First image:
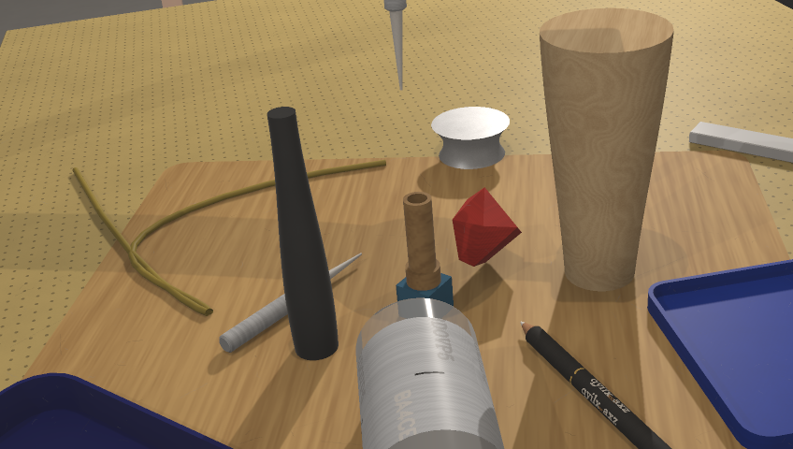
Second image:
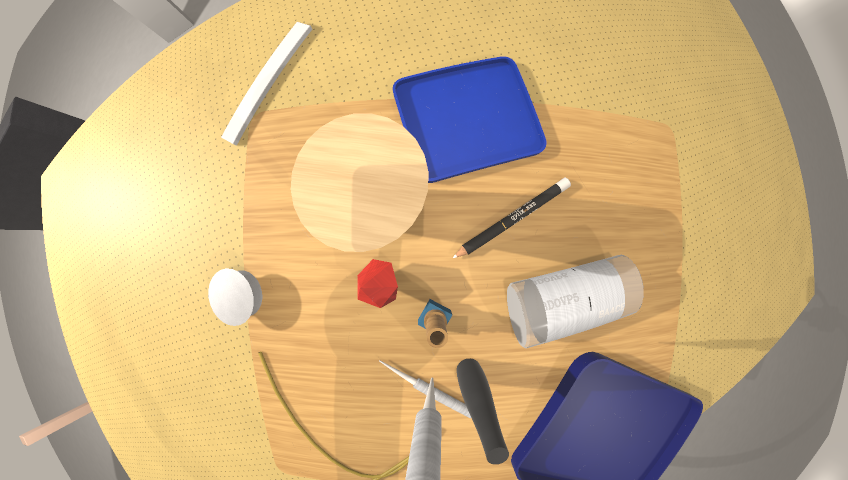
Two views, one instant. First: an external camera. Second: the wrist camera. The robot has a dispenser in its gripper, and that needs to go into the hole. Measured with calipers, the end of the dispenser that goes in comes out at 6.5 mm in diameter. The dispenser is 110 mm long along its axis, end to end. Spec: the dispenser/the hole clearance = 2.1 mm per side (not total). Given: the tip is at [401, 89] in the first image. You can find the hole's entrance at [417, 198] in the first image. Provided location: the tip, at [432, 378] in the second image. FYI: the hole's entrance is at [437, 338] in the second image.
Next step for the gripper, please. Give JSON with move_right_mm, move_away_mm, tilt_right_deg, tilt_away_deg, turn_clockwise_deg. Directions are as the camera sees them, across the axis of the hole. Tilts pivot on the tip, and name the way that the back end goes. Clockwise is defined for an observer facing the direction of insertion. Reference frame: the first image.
{"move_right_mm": 3.5, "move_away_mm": -5.6, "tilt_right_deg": -1, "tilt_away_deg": -3, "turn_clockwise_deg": 0}
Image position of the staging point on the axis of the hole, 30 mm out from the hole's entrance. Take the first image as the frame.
[413, 147]
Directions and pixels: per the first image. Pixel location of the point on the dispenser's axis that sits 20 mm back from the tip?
[398, 51]
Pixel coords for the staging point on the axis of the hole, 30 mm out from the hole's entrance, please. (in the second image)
[439, 352]
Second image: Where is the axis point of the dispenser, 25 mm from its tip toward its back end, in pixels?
[430, 400]
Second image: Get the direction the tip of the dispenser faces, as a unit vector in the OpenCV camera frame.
[0.04, -0.01, 1.00]
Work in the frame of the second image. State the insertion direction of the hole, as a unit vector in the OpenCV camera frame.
[-0.02, -0.01, 1.00]
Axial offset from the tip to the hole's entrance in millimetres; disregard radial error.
59 mm
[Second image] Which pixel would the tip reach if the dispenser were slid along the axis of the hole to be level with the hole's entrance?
[430, 343]
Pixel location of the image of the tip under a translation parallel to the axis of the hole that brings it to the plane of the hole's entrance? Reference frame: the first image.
[410, 193]
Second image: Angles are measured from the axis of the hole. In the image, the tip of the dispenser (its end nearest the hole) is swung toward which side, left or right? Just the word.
right
